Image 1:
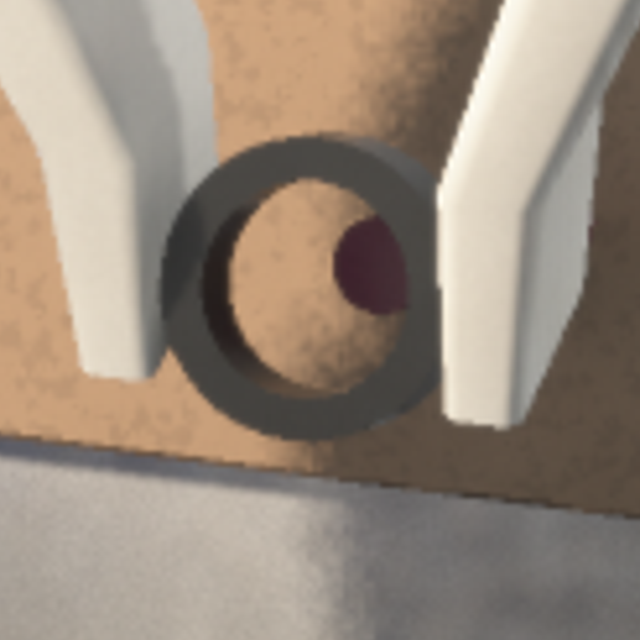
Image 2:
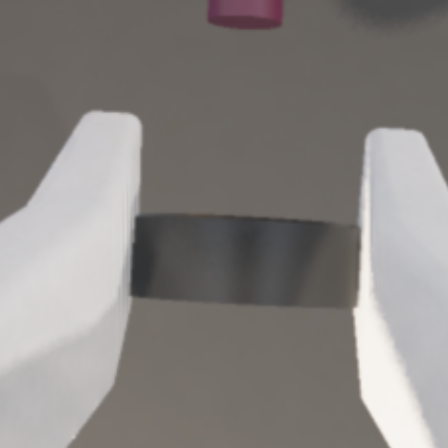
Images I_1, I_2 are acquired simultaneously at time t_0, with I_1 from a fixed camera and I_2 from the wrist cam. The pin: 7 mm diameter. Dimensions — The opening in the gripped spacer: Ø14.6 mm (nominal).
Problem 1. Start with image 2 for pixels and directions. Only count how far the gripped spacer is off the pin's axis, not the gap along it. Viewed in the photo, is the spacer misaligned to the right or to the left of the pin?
Right
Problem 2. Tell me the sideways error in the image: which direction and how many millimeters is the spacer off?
Right, 1 mm
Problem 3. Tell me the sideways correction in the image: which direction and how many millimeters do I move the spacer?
Left, 1 mm
